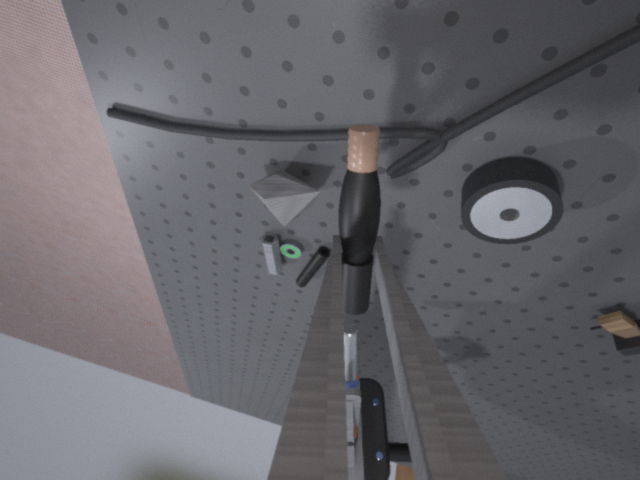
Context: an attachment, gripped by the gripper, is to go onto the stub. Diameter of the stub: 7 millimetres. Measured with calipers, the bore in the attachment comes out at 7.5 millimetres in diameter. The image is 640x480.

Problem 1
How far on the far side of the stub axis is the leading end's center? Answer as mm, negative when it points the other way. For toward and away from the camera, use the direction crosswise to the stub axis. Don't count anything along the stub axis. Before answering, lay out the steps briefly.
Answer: Leading end at (353, 305), stub at (349, 329)
Gap along the axis ≈ 16.2 mm
Pushed straight on, it lands at (353, 333)
Its miss has a component of 3.7 px towards the camera
Scale that way ≈ 1.71 px/mm
Offset = 3.7 / 1.71 = 2.2 mm
So: -2.2

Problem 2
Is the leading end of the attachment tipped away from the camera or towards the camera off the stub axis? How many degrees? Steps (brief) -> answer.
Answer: If it were straight, the attachment would be seen about 48° from end-on
It's seen about 48° from end-on
Its rear end leans 48 - 48 = 0°
So: 0°

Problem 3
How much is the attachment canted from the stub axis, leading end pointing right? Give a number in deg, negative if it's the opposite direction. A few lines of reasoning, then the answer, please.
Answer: Leading end at (353, 305)
50 mm back along its center line: (360, 194)
If it were straight, that would be at (354, 194)
The difference has a component of 5.9 px right
At about 2.96 px/mm, that's 5.9 / 2.96 = 2.0 mm
Its rear end leans asin(2.0 / 50) = 2° that way, so its leading end points left
So: -2

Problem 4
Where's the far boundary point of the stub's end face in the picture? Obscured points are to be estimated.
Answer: (349, 324)

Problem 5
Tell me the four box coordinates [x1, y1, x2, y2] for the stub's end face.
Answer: [343, 324, 356, 334]

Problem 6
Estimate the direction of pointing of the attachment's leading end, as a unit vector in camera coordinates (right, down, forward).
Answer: [0.00, 0.85, 0.52]

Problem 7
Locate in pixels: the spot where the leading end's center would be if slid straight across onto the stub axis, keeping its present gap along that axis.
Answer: (349, 301)
